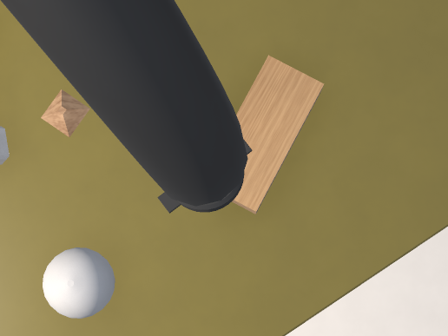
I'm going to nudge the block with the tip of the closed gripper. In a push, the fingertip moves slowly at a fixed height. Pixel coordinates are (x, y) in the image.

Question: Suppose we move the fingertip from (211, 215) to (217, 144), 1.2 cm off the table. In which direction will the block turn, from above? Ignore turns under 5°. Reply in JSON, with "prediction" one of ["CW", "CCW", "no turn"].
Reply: {"prediction": "CW"}
